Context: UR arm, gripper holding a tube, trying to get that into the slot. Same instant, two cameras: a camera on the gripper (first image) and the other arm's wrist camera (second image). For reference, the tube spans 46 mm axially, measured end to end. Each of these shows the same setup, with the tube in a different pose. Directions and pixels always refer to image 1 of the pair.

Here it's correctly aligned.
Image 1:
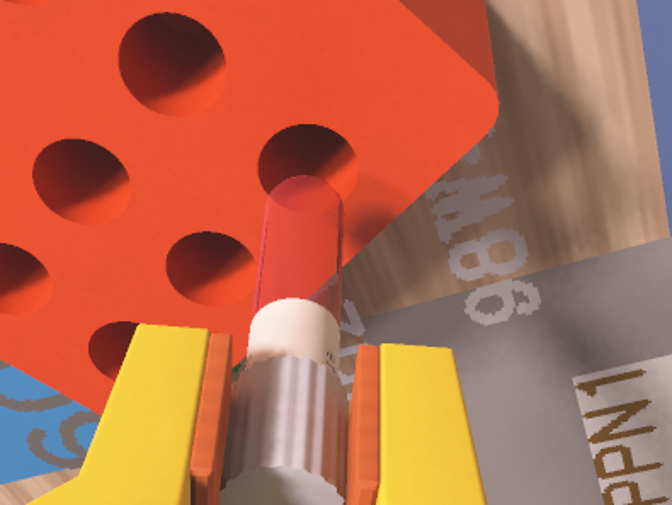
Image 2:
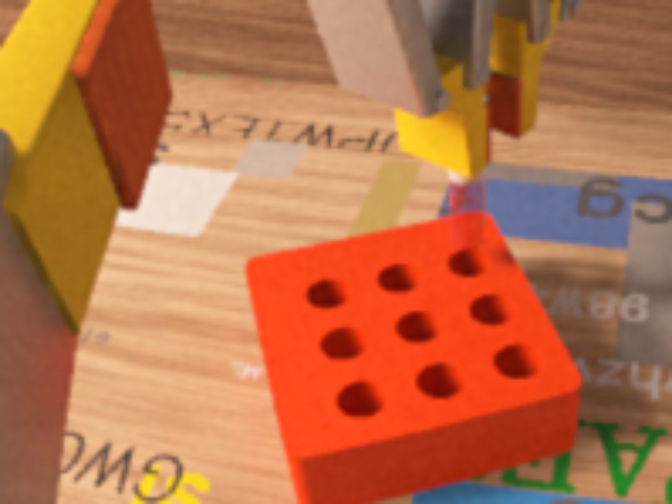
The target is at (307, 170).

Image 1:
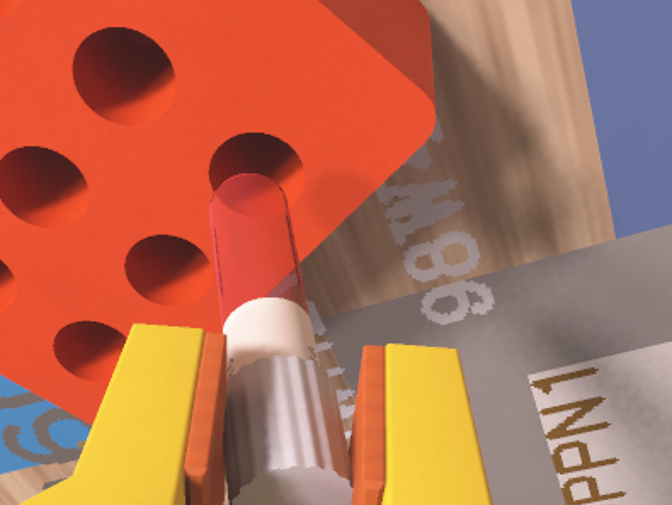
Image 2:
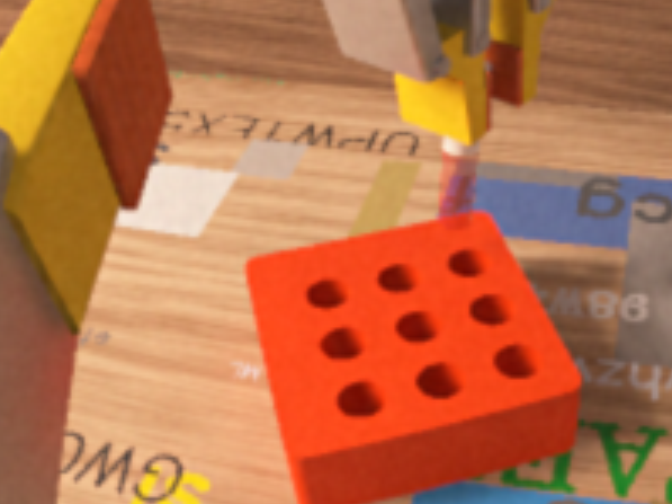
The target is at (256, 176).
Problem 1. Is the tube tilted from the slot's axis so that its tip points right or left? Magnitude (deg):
9.7° left
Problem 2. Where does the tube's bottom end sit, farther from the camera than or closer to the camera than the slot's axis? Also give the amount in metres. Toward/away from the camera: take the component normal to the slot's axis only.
0.0042 m closer
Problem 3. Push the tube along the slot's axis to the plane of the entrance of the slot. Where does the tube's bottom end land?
(255, 146)

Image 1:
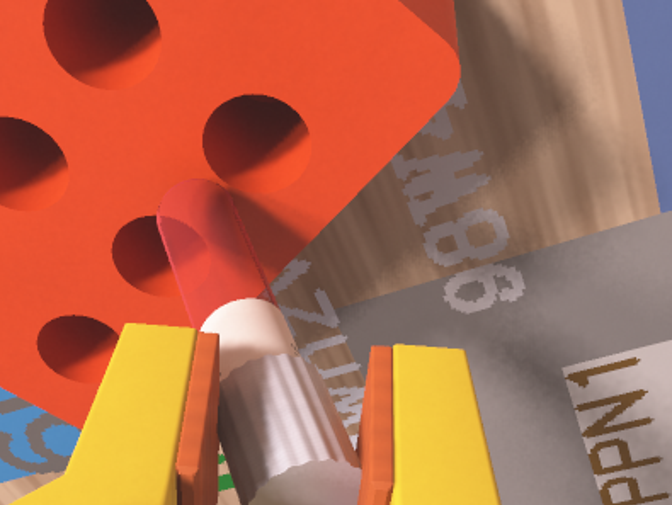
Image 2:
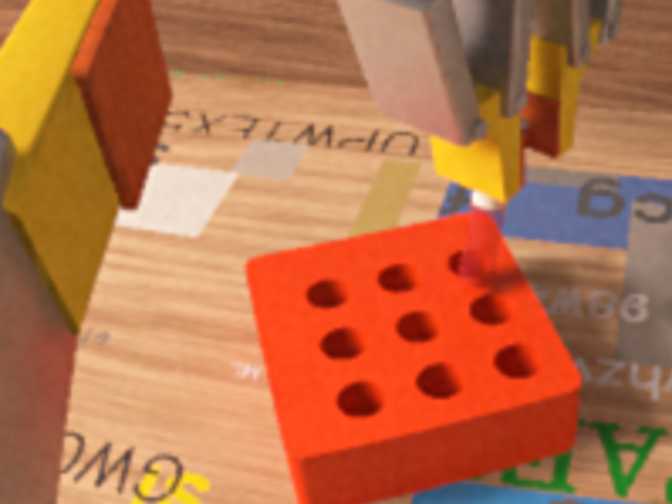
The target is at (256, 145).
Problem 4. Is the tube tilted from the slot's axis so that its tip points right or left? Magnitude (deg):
18.9° left
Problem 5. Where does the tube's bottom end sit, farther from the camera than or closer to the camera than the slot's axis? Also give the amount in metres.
0.0084 m farther
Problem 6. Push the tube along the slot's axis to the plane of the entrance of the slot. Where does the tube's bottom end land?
(196, 198)
